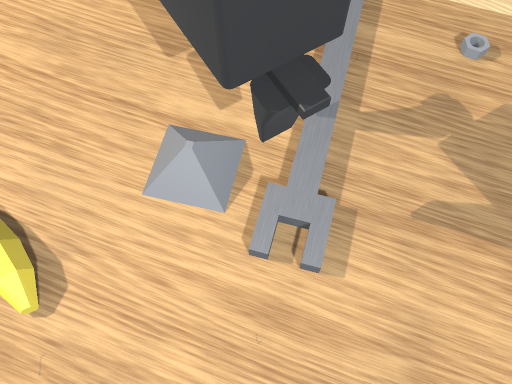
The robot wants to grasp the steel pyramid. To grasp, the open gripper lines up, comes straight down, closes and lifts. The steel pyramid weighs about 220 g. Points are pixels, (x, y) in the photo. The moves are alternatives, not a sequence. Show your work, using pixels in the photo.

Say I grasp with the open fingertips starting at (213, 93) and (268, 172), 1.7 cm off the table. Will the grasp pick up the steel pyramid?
Way in: clear.
Between the pads: nothing. They close 0.7 cm short of it.
Answer: No

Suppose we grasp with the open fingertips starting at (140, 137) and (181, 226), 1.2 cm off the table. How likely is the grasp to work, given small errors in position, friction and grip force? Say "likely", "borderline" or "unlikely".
Way in: clear.
The fingers overlap it by 0.5 cm from their tips.
They meet a corner or a slope.
That's too steep for friction to hold.
Answer: unlikely
